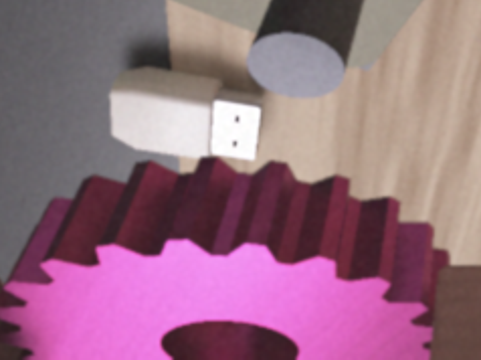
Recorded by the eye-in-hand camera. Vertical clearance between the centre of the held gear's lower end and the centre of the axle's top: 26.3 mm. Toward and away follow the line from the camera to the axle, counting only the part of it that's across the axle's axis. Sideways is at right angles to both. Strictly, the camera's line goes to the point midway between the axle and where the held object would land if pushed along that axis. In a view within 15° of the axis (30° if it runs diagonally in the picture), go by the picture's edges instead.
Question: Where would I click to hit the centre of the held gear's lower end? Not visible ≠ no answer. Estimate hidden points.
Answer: x=252, y=268
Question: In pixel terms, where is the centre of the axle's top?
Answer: x=295, y=67
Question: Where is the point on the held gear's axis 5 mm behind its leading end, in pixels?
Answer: x=239, y=316
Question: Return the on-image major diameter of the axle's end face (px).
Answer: 99 px
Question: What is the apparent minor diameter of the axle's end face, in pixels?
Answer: 63 px
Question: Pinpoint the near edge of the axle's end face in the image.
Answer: x=305, y=36
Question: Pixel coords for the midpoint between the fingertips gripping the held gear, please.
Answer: x=237, y=306
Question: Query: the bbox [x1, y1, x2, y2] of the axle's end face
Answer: [246, 33, 344, 98]
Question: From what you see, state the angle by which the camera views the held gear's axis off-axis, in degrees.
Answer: 66.0 deg
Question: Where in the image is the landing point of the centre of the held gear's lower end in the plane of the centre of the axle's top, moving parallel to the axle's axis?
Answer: x=311, y=82
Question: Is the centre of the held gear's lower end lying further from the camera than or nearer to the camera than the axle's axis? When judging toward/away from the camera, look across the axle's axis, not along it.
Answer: Further
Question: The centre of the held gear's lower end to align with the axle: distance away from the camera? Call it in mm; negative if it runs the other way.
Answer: -2.5
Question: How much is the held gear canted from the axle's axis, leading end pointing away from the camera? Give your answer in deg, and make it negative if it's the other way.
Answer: -1.7
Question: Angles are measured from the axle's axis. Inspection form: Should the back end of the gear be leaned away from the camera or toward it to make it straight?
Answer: The back end should be leaned 1.7° toward the camera.
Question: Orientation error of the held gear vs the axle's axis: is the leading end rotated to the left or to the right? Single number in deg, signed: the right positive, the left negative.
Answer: -2.2
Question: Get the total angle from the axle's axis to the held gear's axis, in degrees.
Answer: 2.8 deg
